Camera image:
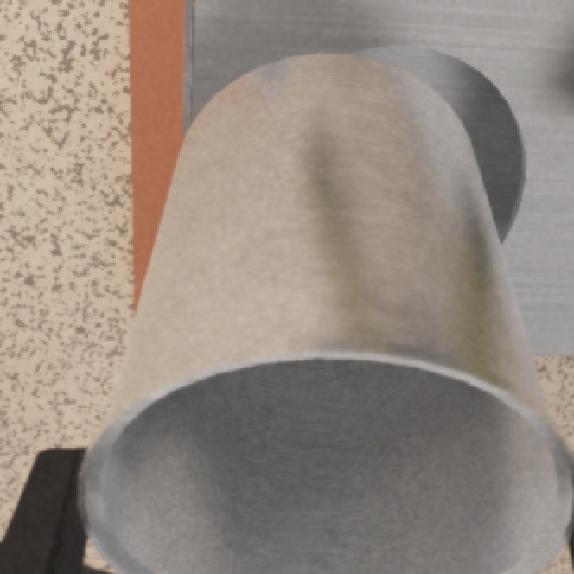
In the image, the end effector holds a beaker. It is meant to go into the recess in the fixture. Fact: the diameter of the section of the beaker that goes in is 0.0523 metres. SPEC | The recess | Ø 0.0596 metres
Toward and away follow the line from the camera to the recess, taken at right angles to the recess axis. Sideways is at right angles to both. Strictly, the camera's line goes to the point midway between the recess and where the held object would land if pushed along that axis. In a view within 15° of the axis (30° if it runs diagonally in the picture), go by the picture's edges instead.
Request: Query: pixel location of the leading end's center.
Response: (325, 195)
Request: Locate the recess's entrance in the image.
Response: (382, 196)
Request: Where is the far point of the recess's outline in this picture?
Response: (423, 308)
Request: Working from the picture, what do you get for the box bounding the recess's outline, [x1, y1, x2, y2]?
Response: [236, 46, 524, 319]
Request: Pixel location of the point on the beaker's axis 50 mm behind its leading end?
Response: (326, 412)
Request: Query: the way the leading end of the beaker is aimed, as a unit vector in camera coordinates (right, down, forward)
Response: [0.02, -0.77, 0.63]
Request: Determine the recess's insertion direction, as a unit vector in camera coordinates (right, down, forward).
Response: [-0.13, -0.64, 0.75]
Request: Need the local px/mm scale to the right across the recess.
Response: 5.0
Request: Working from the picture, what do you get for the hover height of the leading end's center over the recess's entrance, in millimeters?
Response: 22.9 mm
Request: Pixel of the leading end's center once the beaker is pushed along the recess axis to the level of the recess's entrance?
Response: (307, 141)
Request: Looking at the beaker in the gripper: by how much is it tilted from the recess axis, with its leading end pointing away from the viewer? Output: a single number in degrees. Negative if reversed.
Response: -6
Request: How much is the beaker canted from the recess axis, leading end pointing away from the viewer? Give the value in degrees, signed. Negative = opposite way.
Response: -6
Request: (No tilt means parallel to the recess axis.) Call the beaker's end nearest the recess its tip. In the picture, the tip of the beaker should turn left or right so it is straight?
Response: left
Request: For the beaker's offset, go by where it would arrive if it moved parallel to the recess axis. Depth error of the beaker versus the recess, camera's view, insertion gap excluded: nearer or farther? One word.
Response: nearer
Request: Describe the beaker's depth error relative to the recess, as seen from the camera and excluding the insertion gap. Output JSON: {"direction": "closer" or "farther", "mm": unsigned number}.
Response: {"direction": "closer", "mm": 17.3}
